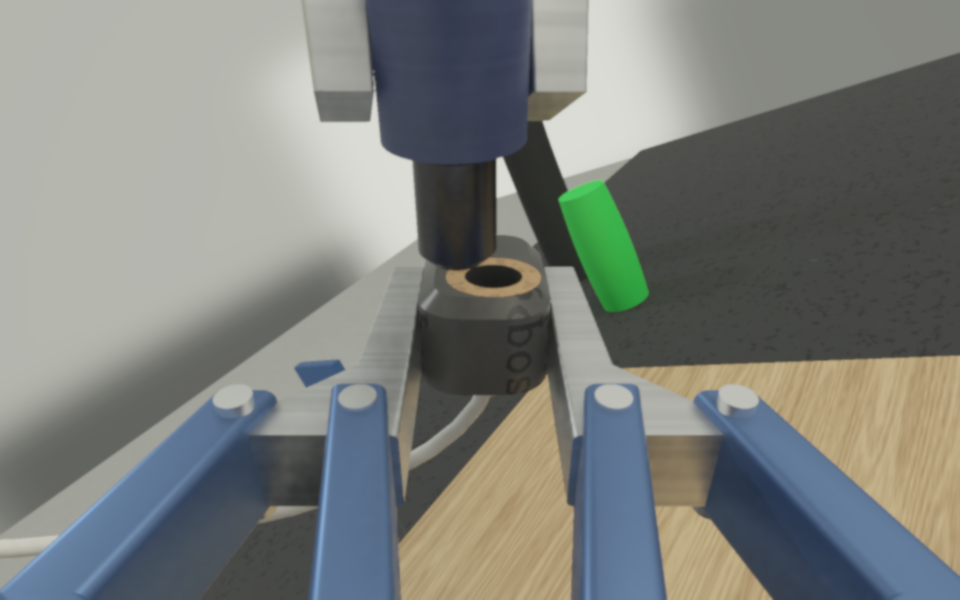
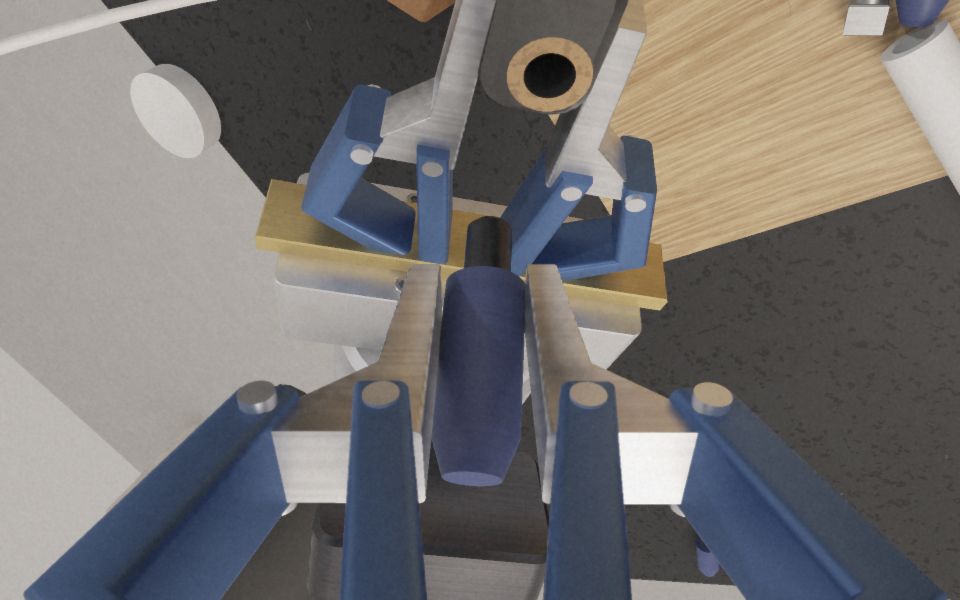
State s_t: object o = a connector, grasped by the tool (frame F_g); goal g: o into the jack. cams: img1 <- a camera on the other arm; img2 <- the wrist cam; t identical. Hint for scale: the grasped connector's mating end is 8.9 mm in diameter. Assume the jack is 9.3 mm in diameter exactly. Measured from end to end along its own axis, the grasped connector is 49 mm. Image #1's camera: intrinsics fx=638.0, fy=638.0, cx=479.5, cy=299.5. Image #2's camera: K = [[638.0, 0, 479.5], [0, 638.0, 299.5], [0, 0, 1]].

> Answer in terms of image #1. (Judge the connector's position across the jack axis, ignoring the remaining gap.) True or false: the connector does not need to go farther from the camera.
False
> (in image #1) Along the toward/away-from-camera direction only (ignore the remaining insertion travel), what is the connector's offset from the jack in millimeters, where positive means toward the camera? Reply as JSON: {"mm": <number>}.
{"mm": 25.6}
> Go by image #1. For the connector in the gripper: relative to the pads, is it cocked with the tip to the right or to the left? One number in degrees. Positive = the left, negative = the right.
-3.6
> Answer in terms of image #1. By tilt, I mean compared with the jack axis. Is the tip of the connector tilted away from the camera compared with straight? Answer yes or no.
yes
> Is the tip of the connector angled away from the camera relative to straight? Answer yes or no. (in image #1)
yes
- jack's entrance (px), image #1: [493, 276]
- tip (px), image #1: [457, 257]
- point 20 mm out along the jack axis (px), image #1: [494, 151]
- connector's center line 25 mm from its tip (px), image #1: [450, 21]
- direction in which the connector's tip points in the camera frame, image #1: [0.01, 0.84, 0.55]
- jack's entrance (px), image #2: [549, 76]
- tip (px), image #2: [490, 225]
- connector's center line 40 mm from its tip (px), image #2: [476, 423]
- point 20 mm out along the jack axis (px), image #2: [553, 153]
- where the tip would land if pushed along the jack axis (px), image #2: [492, 175]
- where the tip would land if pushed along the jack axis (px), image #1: [459, 360]
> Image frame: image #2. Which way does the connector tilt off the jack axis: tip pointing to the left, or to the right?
right
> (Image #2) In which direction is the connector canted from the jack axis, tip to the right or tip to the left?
right
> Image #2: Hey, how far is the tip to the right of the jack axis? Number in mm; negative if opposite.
-11.0
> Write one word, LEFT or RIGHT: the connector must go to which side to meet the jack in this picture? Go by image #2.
RIGHT
